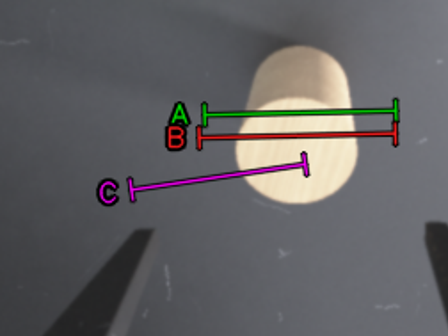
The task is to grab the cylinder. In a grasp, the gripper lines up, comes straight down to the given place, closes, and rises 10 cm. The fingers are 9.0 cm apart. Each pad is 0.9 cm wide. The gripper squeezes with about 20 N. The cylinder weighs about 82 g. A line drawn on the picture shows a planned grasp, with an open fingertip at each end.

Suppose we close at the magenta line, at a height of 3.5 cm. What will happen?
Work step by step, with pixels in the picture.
Open fingertips: (131, 189) and (305, 164)
Way in: a finger hits the cylinder at (302, 194).
Answer: A finger hits the cylinder on the way in.
